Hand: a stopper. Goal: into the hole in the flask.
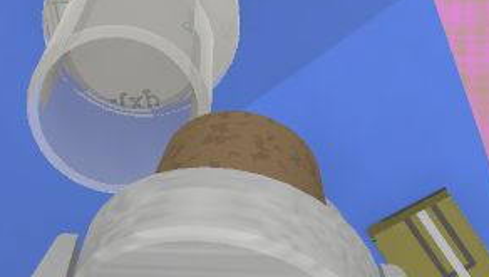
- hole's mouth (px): (117, 112)
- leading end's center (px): (240, 173)
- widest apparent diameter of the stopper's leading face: 158 px
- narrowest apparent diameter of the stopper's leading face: 118 px
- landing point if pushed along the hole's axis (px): (238, 119)
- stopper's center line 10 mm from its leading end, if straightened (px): (242, 219)

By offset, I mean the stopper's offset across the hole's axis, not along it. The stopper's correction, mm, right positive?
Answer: -20.0 mm

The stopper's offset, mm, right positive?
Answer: 20.0 mm

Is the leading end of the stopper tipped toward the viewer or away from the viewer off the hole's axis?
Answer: toward

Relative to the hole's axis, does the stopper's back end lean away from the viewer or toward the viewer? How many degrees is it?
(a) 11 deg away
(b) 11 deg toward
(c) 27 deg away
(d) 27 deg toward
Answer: a

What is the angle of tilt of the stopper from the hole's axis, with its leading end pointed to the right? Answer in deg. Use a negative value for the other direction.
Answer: 5

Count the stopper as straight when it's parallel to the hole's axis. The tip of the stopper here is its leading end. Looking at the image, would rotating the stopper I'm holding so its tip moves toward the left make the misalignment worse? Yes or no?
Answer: No
